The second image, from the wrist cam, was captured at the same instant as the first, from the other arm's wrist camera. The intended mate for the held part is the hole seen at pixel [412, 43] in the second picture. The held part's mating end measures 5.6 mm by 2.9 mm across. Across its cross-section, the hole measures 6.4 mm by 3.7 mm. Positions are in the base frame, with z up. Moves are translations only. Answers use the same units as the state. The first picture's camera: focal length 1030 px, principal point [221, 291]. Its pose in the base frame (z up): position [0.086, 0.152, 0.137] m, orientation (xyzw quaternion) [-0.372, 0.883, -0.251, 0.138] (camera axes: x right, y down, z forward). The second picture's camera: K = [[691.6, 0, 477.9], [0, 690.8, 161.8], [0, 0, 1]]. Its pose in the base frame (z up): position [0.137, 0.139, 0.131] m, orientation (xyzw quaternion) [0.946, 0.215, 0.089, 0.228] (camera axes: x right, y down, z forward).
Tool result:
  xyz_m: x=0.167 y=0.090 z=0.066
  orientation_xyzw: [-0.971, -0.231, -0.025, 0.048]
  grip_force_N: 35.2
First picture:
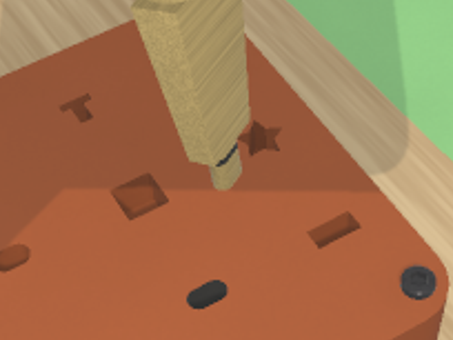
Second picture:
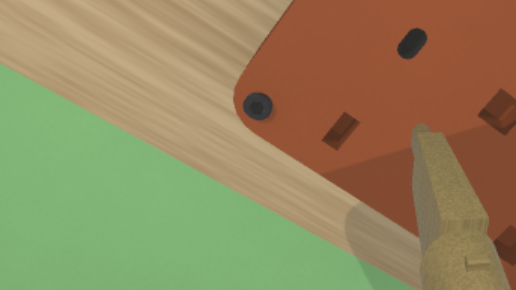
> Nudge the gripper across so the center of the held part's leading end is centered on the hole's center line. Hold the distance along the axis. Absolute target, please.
x=0.160 y=0.101 z=0.066
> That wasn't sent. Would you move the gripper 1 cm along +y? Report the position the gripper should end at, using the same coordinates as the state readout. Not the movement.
x=0.167 y=0.100 z=0.066
